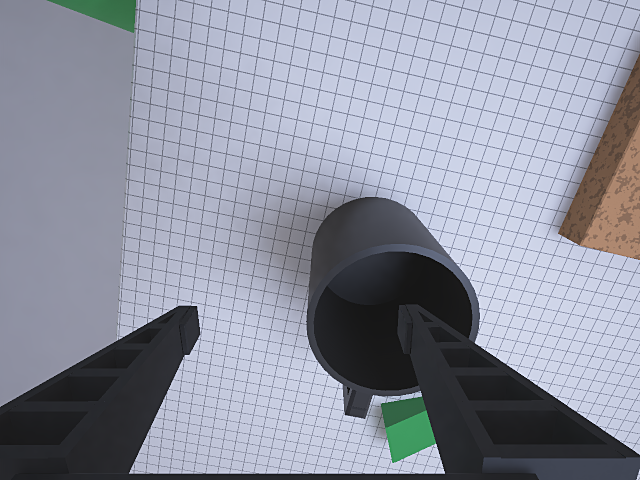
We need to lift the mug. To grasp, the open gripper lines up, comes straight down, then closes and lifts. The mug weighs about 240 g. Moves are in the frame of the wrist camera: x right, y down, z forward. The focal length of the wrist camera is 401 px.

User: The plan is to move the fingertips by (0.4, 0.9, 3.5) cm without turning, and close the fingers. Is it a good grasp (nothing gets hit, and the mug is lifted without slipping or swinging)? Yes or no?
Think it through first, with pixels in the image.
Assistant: Open fingertips: (230, 324) and (391, 324)
Their height above the table: 9.8 cm
Way in: clear.
Between the pads: nothing. They close 0.3 cm short of it.
Answer: No

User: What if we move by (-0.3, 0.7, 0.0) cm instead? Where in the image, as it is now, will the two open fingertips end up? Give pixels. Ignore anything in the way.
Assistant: (190, 337) and (388, 336)

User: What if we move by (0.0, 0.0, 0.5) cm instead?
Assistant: (203, 317) and (395, 316)

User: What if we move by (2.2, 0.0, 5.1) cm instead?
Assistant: (274, 299) and (422, 299)

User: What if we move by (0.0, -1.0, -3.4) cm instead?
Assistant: (165, 307) and (420, 305)
